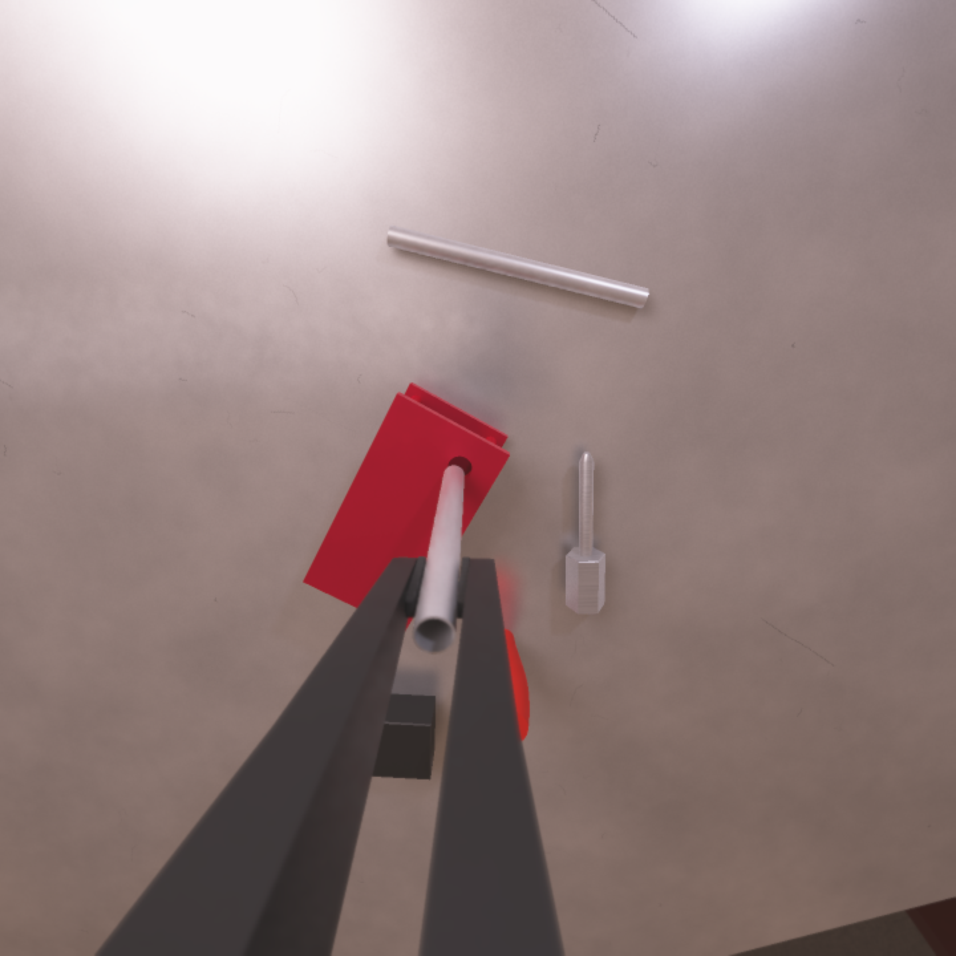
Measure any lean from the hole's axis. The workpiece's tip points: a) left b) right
a
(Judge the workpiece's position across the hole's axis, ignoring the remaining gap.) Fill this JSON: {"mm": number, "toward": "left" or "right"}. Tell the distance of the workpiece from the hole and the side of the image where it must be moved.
{"mm": 1.4, "toward": "right"}
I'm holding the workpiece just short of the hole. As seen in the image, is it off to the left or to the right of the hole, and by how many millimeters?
To the left, 1.4 mm
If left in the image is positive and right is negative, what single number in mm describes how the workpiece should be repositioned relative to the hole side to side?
-1.4 mm
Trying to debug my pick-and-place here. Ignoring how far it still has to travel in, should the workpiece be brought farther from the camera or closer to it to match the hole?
Closer
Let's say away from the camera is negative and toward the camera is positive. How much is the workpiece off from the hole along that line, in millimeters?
-2.0 mm
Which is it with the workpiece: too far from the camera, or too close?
Too far from the camera, 2.0 mm.
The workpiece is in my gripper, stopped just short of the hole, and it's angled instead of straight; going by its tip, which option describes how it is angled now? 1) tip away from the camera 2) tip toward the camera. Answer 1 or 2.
1
